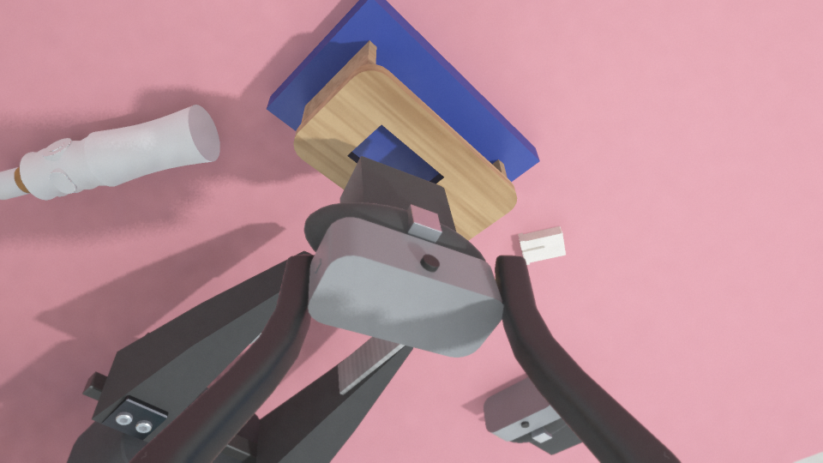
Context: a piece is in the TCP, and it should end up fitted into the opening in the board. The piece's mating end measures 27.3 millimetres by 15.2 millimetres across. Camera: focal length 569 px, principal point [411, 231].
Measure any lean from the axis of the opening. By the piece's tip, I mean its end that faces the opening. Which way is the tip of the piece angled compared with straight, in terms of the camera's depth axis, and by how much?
Away from the camera, 4.5°
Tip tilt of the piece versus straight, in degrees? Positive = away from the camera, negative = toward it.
+4.5°
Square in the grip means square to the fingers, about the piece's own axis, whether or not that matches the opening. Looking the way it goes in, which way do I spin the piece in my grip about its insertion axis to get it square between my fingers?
Counterclockwise
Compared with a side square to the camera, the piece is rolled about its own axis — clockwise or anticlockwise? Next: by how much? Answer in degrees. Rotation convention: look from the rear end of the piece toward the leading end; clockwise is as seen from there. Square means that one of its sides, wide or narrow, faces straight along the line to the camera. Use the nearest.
32.4° clockwise
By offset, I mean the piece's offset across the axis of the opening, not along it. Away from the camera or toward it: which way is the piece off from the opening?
away
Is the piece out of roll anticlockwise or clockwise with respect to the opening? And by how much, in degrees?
18.1° anticlockwise
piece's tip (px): [392, 190]
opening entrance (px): [396, 166]
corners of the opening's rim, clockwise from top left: [346, 155], [381, 124], [444, 177], [410, 204]
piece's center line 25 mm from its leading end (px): [399, 241]
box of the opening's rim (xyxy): [346, 124, 444, 204]
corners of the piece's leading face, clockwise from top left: [362, 155], [441, 185], [419, 221], [342, 194]
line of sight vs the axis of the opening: 35.2°
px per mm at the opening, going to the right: 3.2
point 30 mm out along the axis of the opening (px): [397, 230]
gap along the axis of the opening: 0.0104 m
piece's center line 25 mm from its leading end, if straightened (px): [392, 247]
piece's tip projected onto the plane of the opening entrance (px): [392, 170]
